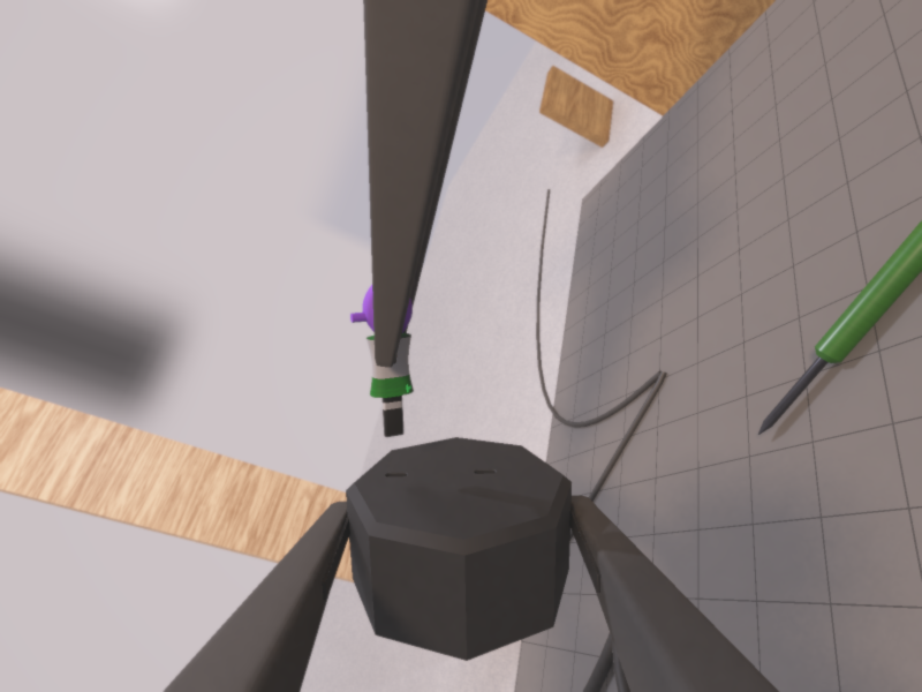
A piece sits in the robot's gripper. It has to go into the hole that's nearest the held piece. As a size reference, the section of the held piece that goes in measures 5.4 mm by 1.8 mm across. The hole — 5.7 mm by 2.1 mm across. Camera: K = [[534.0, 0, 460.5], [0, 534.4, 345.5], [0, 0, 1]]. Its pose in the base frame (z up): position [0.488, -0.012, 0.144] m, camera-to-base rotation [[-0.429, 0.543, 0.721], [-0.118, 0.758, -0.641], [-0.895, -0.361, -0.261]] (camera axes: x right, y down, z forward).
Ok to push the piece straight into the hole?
No. Turn the piece 19.3° clockwise, as seen from its back end. Then push it straight in.
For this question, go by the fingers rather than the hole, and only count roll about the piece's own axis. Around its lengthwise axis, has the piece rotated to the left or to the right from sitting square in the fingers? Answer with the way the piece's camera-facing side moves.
right
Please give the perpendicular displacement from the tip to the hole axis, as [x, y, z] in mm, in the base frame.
[-0.1, 0.0, -0.1]
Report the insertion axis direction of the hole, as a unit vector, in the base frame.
[0.69, 0.59, -0.43]
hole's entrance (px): (396, 474)
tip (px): (394, 435)
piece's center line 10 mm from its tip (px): (392, 399)
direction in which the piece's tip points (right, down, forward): [0.02, 0.97, 0.23]
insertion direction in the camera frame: [0.02, 0.97, 0.23]
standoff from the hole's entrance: 11.4 mm
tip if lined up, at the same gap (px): (394, 435)
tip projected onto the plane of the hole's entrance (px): (396, 474)
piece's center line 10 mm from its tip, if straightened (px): (392, 399)
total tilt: 0.1°
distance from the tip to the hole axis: 0.1 mm
